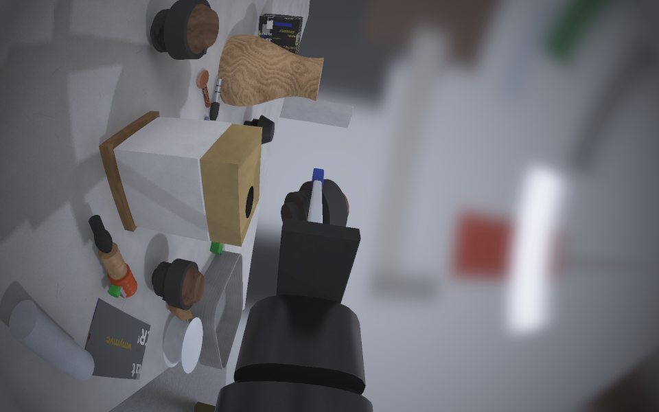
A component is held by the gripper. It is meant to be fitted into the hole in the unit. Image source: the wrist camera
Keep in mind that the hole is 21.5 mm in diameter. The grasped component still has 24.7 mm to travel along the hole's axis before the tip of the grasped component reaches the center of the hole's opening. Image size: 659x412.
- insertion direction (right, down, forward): [-0.98, -0.15, -0.09]
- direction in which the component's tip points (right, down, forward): [-0.81, 0.16, -0.56]
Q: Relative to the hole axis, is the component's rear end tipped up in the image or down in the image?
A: up
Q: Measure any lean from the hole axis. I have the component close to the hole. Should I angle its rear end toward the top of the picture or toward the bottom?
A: Bottom
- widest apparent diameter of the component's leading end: 26 px
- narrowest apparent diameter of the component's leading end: 11 px
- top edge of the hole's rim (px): (252, 185)
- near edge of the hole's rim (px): (246, 201)
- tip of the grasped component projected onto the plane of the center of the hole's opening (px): (251, 211)
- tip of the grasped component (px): (286, 216)
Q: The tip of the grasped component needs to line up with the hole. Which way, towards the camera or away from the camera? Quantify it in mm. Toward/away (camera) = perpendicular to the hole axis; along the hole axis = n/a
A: Hard to tell from this view: probably between 22.0 mm towards and 8.0 mm towards. I'd look again from closer, or from another side.
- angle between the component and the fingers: 125°
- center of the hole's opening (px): (249, 202)
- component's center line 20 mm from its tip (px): (310, 211)
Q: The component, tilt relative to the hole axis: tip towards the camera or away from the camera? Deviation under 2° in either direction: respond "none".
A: towards
